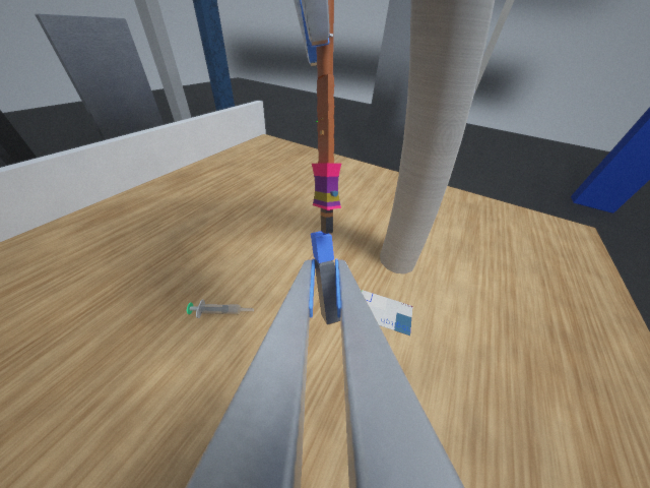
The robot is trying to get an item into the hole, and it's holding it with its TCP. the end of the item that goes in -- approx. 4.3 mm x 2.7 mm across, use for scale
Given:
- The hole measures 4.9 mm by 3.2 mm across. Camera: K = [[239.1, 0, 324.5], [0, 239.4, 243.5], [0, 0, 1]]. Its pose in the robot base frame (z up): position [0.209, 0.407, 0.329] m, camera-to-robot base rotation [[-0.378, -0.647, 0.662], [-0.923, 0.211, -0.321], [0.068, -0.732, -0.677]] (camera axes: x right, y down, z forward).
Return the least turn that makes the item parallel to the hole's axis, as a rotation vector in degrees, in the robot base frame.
[-4, 3, 2]
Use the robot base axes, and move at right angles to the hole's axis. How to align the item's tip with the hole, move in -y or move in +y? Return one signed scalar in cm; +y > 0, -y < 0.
0.0
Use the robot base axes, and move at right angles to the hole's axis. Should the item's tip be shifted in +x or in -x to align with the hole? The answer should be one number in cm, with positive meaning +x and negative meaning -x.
+0.6
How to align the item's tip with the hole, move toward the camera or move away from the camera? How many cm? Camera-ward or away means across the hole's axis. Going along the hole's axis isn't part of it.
0.7 cm away
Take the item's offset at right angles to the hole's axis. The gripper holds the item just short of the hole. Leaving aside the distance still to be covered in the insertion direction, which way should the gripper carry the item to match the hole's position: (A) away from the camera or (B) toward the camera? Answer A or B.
A
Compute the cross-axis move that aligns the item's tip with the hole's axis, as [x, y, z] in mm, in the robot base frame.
[6.3, -0.1, -3.2]
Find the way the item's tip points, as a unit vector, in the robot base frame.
[-0.39, 0.08, -0.92]
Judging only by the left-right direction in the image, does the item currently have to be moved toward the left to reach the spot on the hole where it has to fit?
Yes
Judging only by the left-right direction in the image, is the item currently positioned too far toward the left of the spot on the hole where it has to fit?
No
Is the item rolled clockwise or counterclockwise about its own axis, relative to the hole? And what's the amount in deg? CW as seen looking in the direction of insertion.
Can't tell exactly from this view: somewhere between 8° clockwise and 32° counterclockwise. A closer look or another angle would help.
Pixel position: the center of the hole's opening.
(320, 233)
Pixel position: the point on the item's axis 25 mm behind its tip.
(325, 157)
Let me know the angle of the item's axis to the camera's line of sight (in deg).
73
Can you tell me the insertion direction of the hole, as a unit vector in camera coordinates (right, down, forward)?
[0.11, 0.95, 0.31]
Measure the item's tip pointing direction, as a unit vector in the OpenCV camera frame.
[0.01, 0.94, 0.33]
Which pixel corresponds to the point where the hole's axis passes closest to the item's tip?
(320, 228)
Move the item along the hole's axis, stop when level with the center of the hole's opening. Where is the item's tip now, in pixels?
(327, 237)
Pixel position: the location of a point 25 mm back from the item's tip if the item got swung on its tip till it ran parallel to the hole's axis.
(318, 157)
